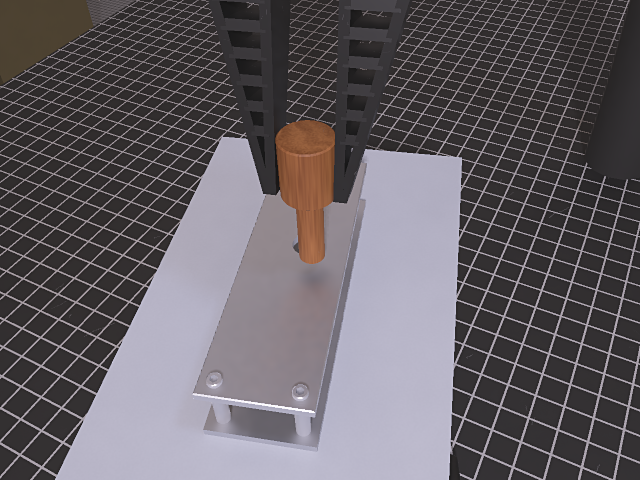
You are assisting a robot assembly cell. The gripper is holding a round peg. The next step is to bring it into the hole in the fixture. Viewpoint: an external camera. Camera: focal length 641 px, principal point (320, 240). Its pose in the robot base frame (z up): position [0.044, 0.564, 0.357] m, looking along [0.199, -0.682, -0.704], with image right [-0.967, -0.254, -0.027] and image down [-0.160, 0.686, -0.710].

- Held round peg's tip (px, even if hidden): (312, 255)
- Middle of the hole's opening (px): (307, 244)
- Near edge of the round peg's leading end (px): (312, 263)
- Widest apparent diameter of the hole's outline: 30 px
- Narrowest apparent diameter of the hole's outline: 21 px
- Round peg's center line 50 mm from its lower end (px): (306, 140)
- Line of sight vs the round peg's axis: 44°
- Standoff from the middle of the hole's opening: 6.0 mm
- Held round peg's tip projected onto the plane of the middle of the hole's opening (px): (312, 266)

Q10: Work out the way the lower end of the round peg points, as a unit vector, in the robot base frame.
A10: [0.00, 0.00, -1.00]

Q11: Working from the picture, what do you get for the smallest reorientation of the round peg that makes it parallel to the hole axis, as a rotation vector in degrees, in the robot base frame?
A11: [0, 0, 0]

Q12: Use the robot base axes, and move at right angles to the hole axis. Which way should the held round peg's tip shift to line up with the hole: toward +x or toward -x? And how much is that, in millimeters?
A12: +x, 5.1 mm

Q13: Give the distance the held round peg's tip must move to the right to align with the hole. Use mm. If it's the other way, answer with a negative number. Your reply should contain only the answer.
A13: -1.6

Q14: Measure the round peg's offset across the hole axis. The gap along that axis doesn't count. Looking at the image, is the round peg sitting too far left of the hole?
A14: No

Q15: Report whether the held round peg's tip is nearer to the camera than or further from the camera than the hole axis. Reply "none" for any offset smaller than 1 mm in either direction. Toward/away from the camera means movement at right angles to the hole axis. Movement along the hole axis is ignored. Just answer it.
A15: Nearer

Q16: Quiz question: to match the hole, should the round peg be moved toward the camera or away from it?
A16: Away from it

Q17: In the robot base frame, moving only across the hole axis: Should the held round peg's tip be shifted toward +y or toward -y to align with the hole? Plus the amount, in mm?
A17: -y, 10.8 mm

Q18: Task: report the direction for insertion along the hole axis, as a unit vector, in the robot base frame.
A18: [0.00, 0.00, -1.00]
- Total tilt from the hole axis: 0°
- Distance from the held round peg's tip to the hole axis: 11.9 mm
